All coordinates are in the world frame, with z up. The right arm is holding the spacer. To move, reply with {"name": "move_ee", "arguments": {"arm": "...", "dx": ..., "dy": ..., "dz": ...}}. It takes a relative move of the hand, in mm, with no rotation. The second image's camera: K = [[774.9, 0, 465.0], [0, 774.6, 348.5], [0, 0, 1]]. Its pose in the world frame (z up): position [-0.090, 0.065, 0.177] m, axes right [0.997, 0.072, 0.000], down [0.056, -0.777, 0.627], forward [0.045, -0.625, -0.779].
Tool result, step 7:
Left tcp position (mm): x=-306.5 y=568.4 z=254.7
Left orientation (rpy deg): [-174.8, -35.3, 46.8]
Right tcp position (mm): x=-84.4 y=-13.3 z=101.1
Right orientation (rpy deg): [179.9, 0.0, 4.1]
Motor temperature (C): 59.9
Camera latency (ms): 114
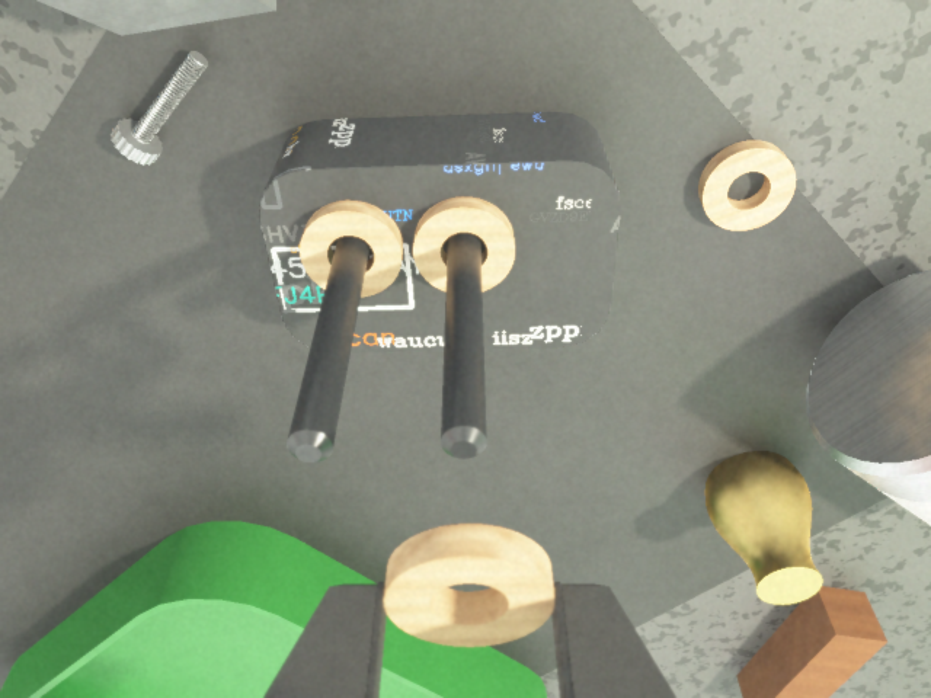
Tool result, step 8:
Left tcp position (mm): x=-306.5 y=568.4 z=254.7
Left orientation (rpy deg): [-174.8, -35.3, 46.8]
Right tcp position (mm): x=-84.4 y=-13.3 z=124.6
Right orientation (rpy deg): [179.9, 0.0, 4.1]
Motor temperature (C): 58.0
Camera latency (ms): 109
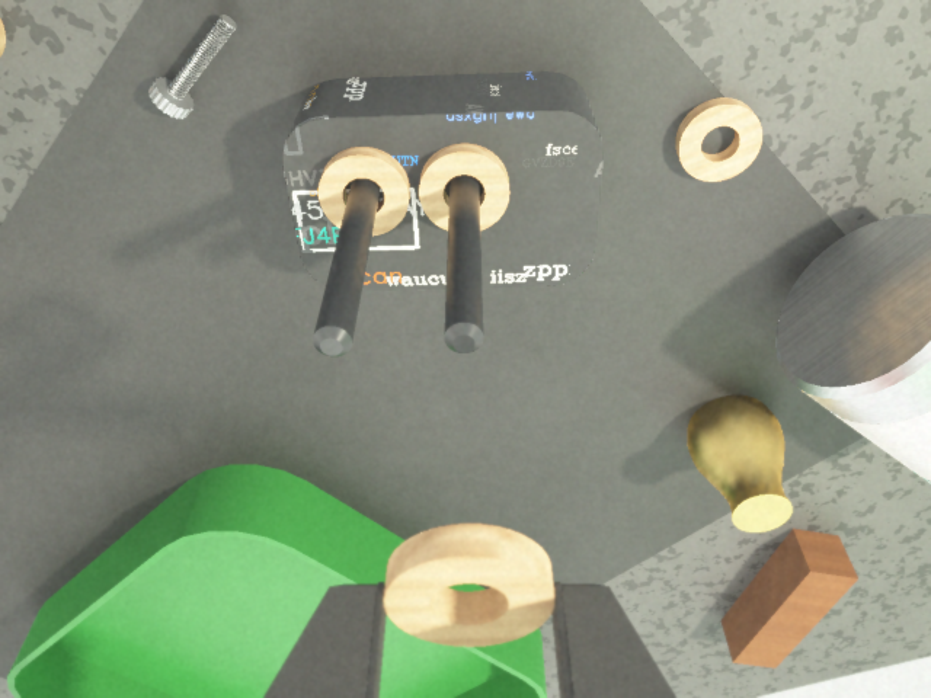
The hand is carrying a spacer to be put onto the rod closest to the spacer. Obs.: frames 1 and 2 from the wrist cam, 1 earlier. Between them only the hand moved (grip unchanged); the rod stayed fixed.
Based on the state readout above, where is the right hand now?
x=-84.4 y=-13.3 z=124.6

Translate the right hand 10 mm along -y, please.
{"name": "move_ee", "arguments": {"arm": "right", "dx": 0.0, "dy": -10.0, "dz": 0.0}}

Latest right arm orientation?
[179.9, 0.0, 4.1]
